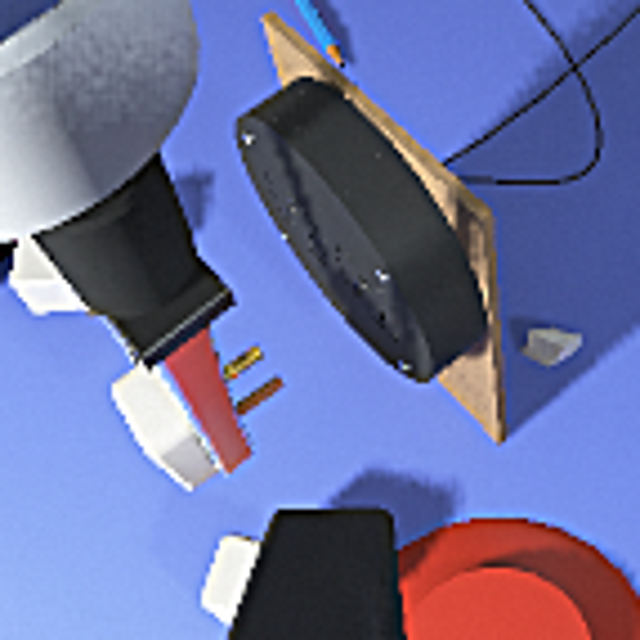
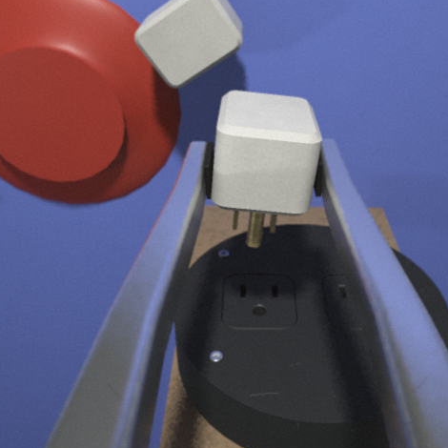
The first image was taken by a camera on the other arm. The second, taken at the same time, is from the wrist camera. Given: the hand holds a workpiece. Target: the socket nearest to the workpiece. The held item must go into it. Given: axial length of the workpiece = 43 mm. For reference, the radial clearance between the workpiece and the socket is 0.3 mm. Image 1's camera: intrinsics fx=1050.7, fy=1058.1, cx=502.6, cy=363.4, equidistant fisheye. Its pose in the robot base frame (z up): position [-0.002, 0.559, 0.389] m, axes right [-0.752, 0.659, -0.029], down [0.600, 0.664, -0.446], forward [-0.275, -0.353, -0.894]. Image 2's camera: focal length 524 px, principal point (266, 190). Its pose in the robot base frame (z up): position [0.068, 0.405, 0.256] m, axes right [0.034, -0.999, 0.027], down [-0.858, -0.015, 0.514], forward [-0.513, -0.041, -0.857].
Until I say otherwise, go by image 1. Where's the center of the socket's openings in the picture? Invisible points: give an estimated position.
(367, 294)
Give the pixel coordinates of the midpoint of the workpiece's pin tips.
(266, 358)
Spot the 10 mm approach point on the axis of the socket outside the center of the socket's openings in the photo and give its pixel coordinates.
(342, 312)
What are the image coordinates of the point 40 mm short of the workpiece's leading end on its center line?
(158, 435)
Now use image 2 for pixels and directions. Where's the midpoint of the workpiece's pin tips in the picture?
(253, 235)
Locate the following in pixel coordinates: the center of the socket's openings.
(259, 299)
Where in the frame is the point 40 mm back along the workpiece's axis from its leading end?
(268, 120)
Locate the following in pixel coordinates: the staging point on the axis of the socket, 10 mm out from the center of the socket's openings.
(259, 279)
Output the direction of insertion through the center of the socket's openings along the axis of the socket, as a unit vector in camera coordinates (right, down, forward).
[-0.03, 0.86, 0.51]
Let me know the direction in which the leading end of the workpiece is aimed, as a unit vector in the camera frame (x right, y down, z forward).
[-0.12, 0.89, 0.44]
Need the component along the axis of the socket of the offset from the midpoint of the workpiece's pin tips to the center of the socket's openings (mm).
39 mm
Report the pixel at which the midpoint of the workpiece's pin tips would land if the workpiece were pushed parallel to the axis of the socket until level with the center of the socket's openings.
(251, 321)
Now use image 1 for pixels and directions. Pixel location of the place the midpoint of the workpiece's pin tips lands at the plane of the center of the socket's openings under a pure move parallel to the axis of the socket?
(367, 281)
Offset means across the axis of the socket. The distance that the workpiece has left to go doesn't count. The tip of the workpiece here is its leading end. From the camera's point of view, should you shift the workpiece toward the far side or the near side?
The far side
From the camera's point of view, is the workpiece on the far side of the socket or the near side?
The near side
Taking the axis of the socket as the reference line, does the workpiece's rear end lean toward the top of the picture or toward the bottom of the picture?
up
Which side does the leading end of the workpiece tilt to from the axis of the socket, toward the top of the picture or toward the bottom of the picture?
down
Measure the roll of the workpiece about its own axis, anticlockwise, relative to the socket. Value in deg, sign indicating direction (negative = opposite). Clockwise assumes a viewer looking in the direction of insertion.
-1
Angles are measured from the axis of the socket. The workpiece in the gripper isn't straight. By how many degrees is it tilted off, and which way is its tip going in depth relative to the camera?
6°, tip toward the camera
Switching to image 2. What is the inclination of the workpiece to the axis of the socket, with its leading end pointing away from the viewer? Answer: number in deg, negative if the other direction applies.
-4
